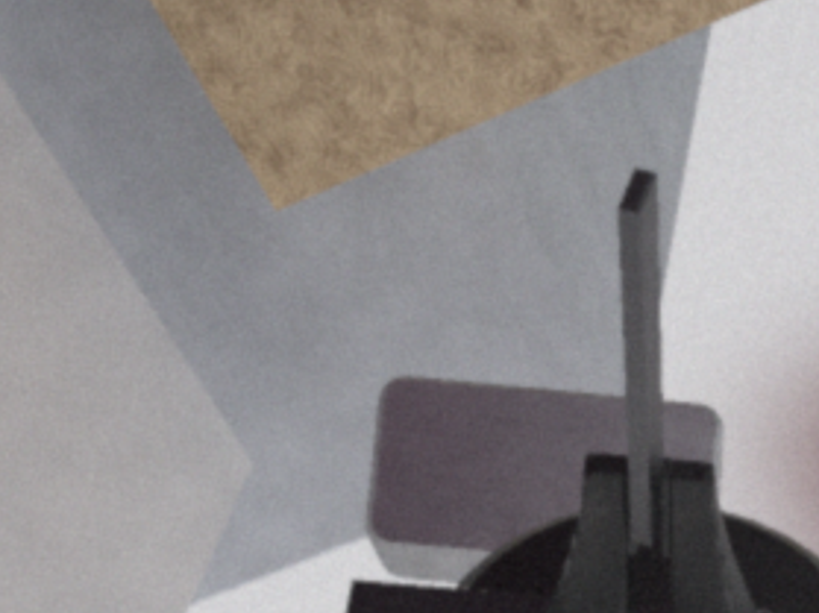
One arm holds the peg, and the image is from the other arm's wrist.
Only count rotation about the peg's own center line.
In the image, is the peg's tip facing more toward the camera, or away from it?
Toward
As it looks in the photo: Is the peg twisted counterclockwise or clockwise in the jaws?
Clockwise
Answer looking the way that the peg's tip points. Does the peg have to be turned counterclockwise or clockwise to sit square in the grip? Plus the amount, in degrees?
11° clockwise
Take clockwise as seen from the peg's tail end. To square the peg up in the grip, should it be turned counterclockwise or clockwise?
Clockwise
